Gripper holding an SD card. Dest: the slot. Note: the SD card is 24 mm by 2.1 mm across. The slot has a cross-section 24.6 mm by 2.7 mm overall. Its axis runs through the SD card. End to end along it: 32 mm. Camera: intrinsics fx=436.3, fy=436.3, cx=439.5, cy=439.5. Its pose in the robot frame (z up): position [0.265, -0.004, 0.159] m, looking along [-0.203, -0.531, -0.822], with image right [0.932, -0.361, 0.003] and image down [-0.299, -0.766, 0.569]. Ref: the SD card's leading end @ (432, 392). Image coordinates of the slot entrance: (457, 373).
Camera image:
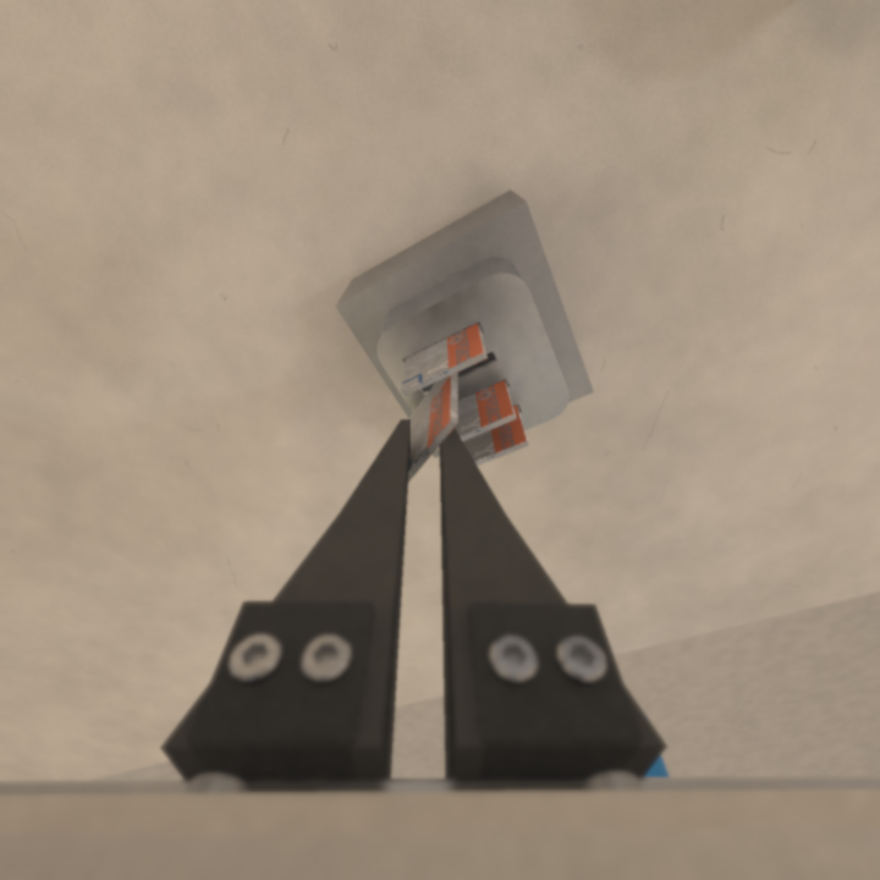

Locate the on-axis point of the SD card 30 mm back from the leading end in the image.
(426, 450)

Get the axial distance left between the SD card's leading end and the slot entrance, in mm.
4.3 mm

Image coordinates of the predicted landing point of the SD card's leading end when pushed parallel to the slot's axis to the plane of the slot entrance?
(432, 385)

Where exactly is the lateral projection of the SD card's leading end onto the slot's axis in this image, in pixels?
(457, 380)

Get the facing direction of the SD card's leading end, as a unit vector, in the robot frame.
[0.03, 0.00, -1.00]

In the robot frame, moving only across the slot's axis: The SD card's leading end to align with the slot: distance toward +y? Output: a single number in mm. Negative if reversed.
0.9

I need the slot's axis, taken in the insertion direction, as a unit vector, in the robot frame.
[0.00, 0.00, -1.00]

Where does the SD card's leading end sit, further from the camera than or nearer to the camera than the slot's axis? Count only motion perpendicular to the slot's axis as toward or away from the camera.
Further

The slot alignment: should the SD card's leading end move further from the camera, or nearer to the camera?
Nearer

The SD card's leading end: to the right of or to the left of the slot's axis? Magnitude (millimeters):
Left, 7.9 mm

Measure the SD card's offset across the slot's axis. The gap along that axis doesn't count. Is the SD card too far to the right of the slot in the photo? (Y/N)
N

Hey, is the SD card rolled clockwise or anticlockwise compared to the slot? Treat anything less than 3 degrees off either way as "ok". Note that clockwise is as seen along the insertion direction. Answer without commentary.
Anticlockwise

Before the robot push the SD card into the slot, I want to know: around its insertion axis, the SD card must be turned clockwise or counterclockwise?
Clockwise

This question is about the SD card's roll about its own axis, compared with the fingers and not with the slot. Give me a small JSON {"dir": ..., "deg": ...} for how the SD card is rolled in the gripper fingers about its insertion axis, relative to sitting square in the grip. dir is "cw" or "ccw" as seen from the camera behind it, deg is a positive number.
{"dir": "cw", "deg": 31}

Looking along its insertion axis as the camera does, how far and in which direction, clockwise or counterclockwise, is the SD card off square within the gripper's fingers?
It's 31° clockwise off square in the fingers.

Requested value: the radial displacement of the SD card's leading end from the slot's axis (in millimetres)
8.7 mm
